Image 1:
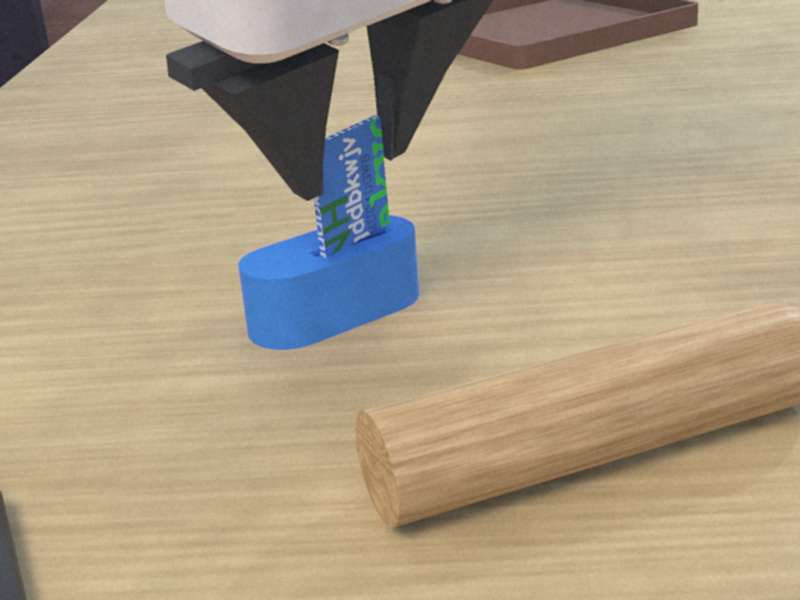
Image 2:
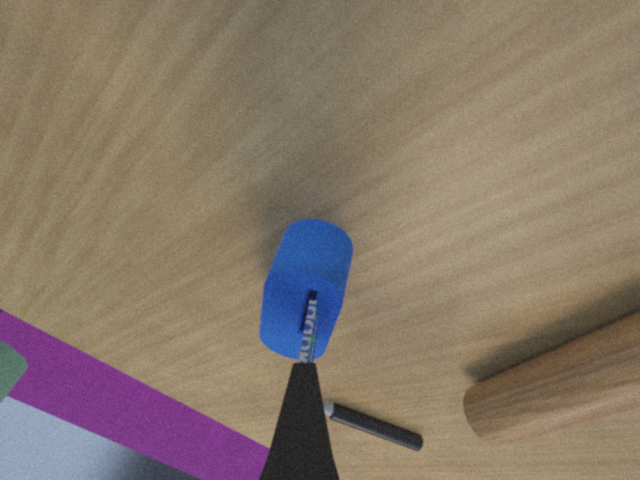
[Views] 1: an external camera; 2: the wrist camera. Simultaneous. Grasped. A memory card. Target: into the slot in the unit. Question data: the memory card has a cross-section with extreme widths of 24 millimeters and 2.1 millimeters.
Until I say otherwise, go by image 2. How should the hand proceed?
Tilt the memory card's back end 5 degrees to the left and 4 degrees toward the viewer, pivoting on its leading end. Roll it 8 degrees clockwise, as seen from its back end. Shift the memory card 2 mm to the left. Then slide it straight in.
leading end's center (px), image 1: [356, 239]
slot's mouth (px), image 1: [352, 241]
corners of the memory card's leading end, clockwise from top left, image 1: [320, 256], [384, 221], [390, 223], [326, 258]
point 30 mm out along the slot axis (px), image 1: [342, 136]
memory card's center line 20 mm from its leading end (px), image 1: [348, 173]
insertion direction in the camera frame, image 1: [0.07, 0.90, 0.43]
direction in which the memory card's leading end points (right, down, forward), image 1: [0.08, 0.85, 0.53]
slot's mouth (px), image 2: [307, 313]
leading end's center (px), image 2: [313, 319]
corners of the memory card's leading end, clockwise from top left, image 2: [309, 299], [317, 300], [317, 336], [310, 336]
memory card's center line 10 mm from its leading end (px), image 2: [308, 350]
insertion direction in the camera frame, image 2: [0.21, -0.70, 0.68]
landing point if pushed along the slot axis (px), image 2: [314, 316]
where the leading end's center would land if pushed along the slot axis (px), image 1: [356, 243]
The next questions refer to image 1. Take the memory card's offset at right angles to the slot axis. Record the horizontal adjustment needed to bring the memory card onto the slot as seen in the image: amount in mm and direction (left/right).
1 mm left
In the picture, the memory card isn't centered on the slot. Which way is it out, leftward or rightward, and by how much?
Rightward, 1 mm
